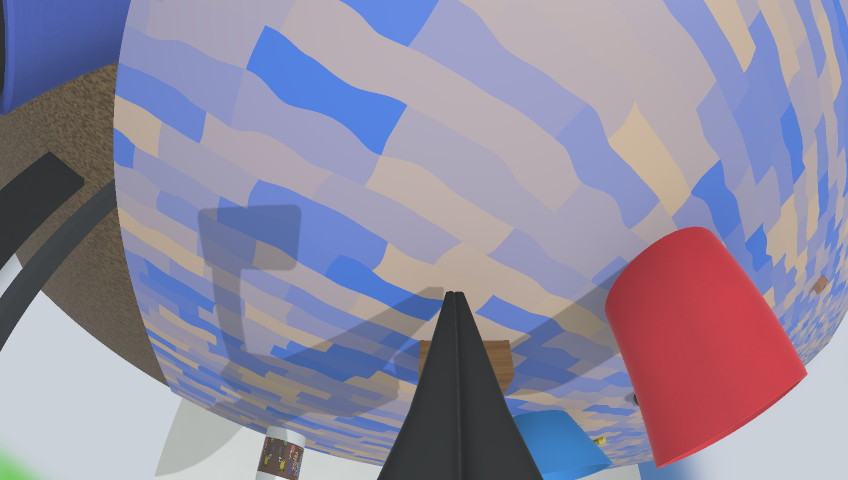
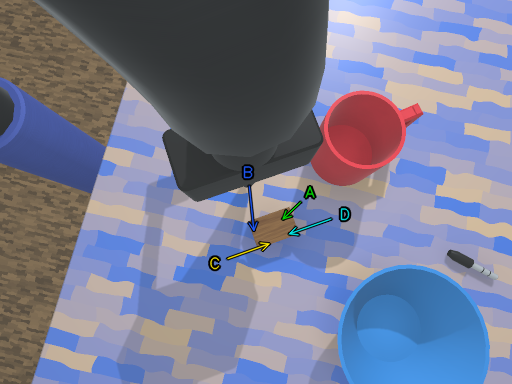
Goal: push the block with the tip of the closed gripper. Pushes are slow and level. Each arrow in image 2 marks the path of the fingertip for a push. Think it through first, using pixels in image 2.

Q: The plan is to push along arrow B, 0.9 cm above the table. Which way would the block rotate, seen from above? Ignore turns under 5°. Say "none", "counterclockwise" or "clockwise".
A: Center of mass: (273, 228)
Path: (249, 186) to (253, 230)
Looking along the push, its line passes 2.1 cm right of the center of mass.
Pushing on the right turns it counterclockwise.
Answer: counterclockwise
